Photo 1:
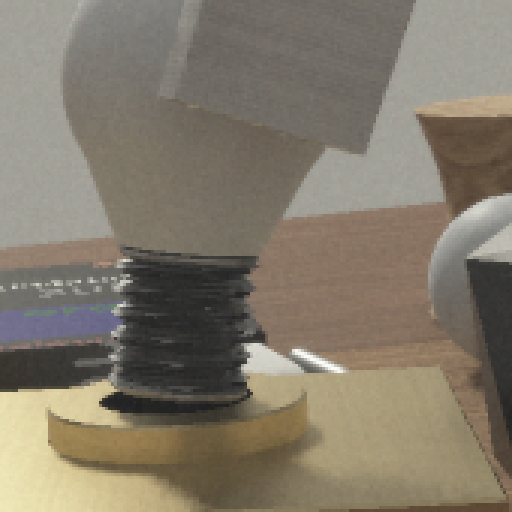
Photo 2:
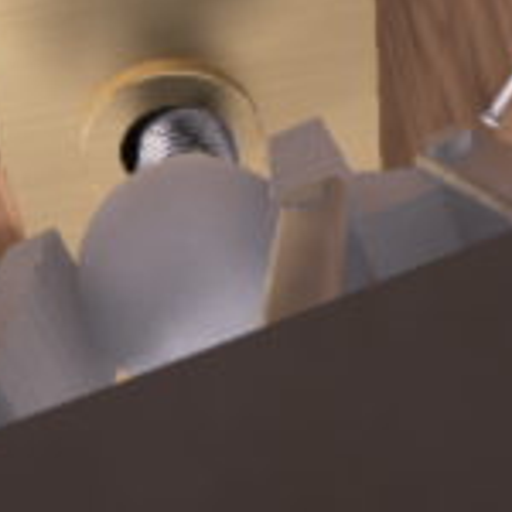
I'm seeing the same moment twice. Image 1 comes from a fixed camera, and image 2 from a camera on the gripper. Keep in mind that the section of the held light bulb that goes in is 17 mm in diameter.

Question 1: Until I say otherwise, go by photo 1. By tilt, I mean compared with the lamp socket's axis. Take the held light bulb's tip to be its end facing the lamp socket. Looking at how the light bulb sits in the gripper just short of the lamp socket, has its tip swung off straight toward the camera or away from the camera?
Its tip has swung 2° toward the camera.
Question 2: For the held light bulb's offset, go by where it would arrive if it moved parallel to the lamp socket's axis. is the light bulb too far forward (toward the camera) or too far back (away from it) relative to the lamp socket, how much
too far forward, 2.6 mm
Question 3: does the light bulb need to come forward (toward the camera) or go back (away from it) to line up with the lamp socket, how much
back, 2.6 mm
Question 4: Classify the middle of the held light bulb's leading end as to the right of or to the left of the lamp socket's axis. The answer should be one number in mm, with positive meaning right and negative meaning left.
+0.3
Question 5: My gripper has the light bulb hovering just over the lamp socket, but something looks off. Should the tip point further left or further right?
Further right.
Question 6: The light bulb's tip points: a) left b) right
a
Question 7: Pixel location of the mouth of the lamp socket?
[175, 397]
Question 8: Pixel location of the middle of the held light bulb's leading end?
[177, 390]
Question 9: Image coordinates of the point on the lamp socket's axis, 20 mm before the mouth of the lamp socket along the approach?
[164, 231]
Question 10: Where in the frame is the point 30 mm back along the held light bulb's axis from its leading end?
[198, 136]
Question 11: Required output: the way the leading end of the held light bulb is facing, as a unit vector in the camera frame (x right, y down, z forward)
[-0.07, 0.99, 0.13]
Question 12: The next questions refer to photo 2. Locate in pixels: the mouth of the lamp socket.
[173, 150]
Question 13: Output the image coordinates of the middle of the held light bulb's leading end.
[188, 150]
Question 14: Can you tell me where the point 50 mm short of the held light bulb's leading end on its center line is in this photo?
[199, 334]
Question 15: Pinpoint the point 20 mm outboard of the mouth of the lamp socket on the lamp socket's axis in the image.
[183, 225]
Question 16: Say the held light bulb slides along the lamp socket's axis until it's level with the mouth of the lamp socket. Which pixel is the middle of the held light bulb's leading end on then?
[187, 146]
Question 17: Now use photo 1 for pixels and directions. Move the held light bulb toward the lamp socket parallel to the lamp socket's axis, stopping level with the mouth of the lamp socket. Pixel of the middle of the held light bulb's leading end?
[178, 401]
